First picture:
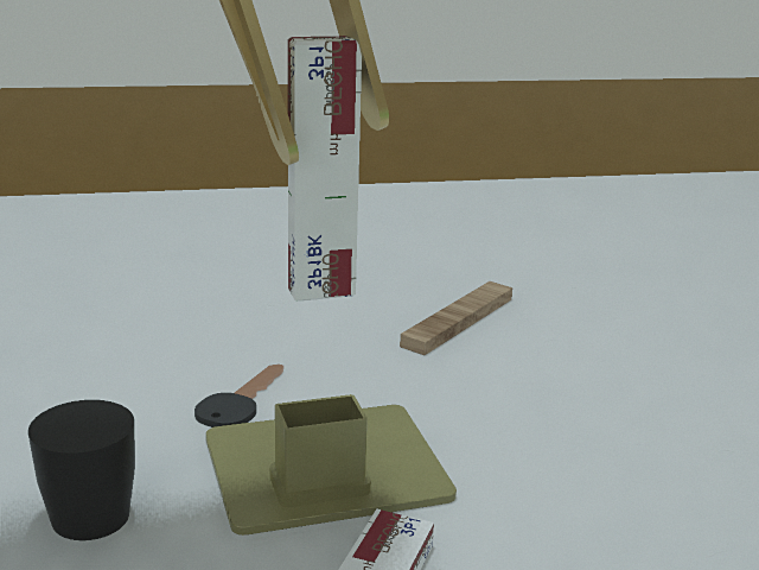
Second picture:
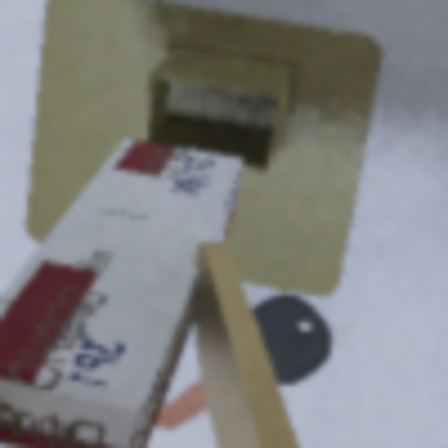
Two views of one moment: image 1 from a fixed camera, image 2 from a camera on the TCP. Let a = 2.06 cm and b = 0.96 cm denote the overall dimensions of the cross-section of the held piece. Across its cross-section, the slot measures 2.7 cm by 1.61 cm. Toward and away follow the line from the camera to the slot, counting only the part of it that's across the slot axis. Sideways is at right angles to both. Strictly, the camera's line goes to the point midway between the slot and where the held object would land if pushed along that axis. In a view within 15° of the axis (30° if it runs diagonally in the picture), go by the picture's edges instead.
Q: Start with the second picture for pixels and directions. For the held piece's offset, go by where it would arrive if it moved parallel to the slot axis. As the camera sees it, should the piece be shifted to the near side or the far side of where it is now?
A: the far side
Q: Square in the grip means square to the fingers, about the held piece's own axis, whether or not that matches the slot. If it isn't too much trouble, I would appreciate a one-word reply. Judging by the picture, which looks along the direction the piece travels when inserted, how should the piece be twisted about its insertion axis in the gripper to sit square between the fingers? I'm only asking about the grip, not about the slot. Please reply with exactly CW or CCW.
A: CCW
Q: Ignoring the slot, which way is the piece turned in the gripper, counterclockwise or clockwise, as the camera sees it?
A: It's turned clockwise in the gripper.
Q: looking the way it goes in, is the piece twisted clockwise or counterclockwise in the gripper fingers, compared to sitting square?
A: clockwise
